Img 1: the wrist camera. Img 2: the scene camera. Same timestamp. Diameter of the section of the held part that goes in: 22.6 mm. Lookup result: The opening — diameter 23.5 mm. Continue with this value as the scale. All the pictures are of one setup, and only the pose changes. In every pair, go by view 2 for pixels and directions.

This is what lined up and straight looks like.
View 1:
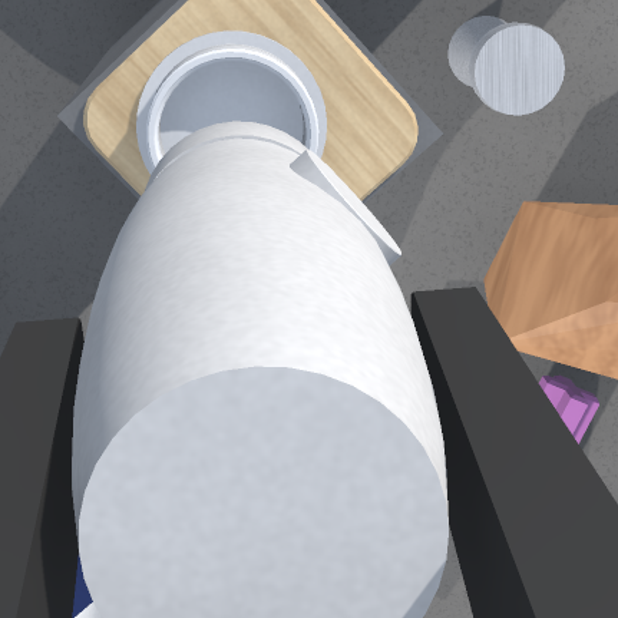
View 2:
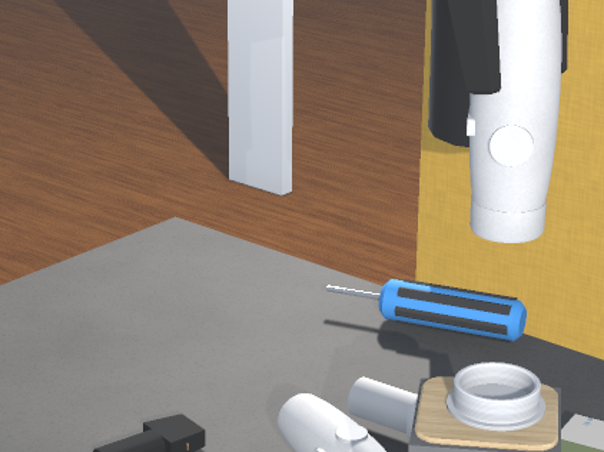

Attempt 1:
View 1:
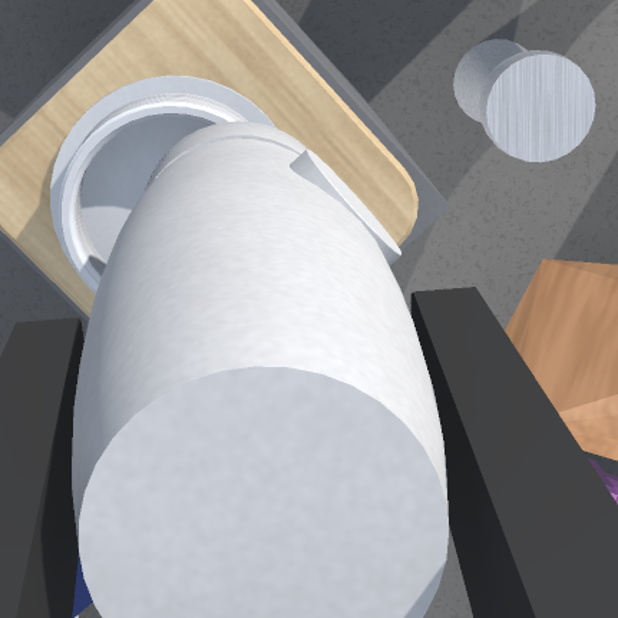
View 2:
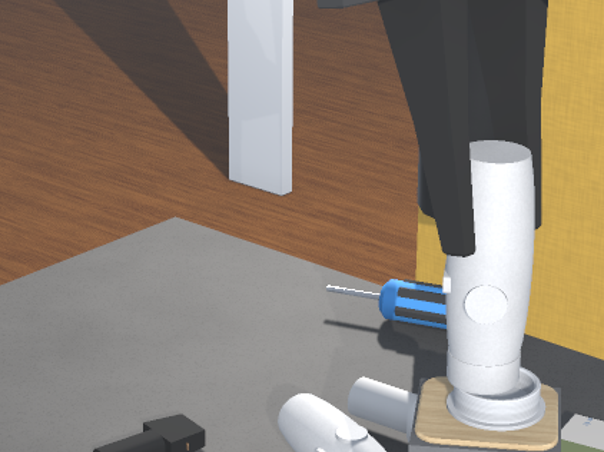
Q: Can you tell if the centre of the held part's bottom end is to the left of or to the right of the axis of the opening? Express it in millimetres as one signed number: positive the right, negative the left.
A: -4.7

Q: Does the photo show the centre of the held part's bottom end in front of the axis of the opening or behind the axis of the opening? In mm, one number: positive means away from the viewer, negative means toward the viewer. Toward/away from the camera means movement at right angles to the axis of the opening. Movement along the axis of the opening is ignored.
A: -6.4

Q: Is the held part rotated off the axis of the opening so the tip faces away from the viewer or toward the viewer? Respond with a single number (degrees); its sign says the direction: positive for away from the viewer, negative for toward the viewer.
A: 0.0
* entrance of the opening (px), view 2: [497, 381]
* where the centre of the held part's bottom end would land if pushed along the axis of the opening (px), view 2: [482, 389]
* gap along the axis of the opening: 3.7 mm

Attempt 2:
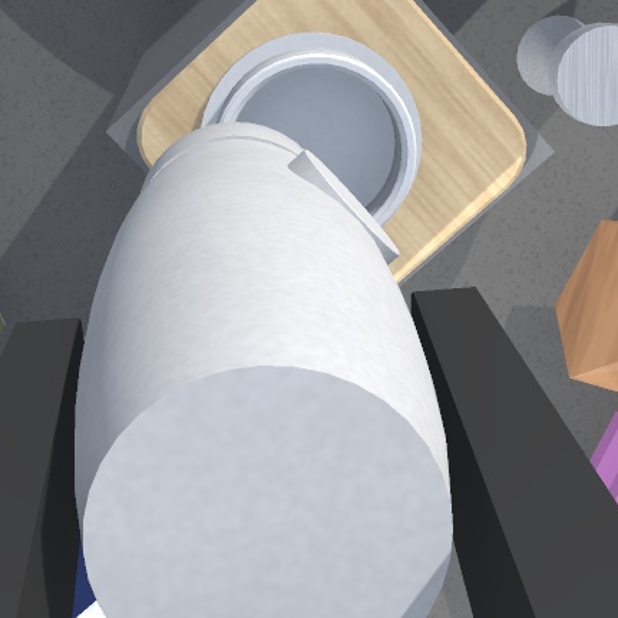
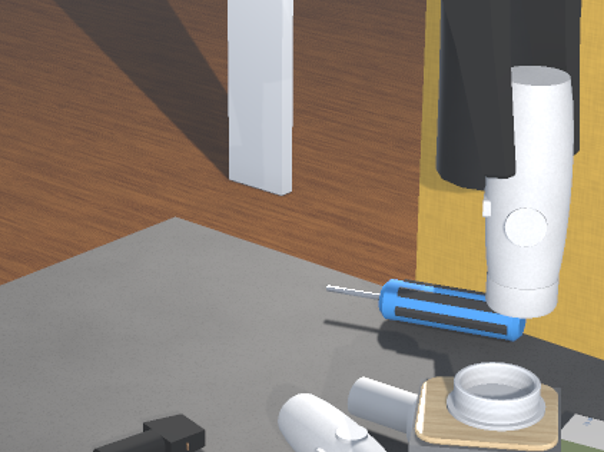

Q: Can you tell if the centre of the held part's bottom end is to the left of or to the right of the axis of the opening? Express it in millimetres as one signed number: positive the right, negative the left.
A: 5.9

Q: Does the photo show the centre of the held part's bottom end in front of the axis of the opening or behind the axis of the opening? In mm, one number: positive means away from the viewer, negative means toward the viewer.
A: 10.1

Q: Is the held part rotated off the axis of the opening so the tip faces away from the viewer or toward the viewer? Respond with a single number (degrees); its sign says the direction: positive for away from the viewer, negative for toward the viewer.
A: 0.3
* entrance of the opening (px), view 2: [497, 381]
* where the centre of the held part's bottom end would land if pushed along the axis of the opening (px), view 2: [516, 368]
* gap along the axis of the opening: 22.8 mm

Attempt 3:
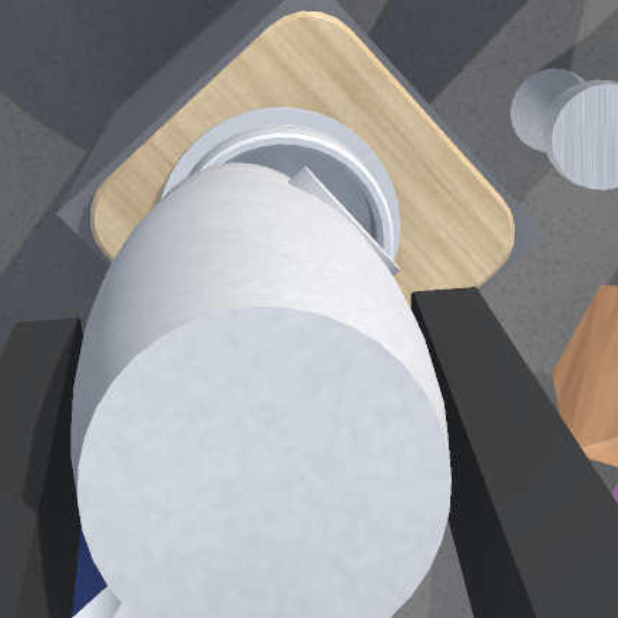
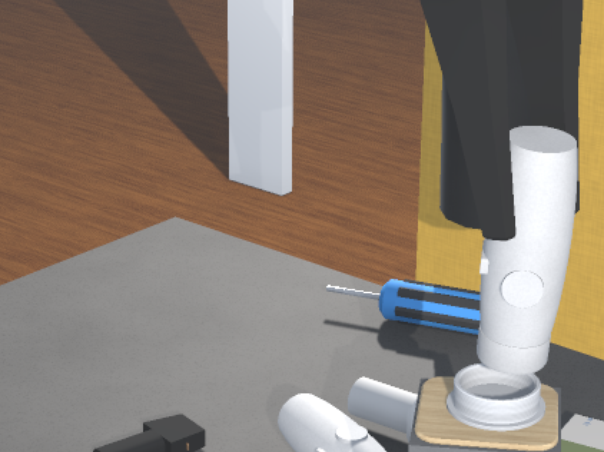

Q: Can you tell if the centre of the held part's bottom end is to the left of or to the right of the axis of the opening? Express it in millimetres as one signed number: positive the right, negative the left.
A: 3.9

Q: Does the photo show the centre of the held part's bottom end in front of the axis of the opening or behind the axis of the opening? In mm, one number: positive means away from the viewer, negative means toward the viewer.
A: 4.0

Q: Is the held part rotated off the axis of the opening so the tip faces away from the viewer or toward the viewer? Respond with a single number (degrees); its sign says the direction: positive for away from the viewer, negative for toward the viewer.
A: 3.5
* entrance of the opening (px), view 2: [497, 381]
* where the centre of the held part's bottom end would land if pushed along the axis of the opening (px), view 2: [510, 376]
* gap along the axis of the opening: 6.7 mm

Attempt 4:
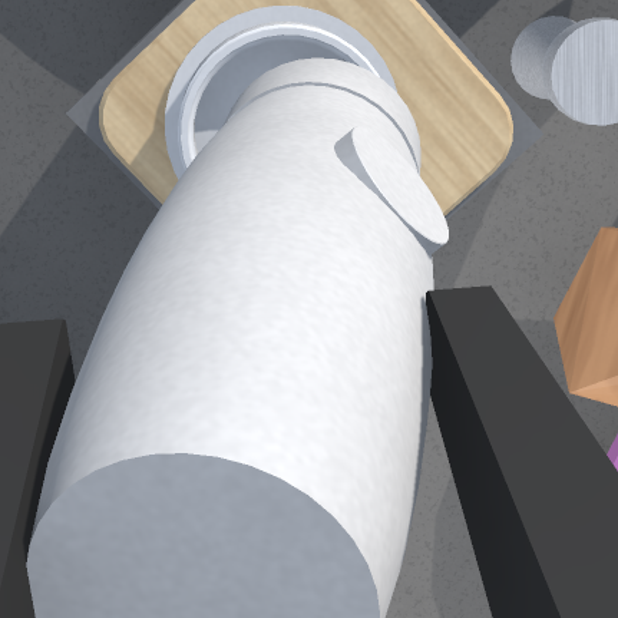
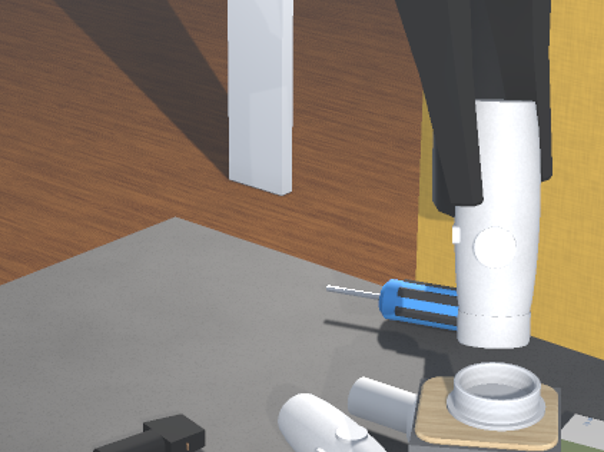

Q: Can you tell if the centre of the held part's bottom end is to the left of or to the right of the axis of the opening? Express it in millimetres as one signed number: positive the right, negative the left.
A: -2.1

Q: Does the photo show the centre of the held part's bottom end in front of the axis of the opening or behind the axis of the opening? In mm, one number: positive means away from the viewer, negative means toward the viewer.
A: -2.4

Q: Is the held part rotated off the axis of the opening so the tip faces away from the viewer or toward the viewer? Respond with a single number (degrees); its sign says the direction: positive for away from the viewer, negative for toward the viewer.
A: -15.3
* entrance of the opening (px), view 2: [497, 381]
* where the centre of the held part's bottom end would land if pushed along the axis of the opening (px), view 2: [490, 384]
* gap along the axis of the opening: 14.7 mm
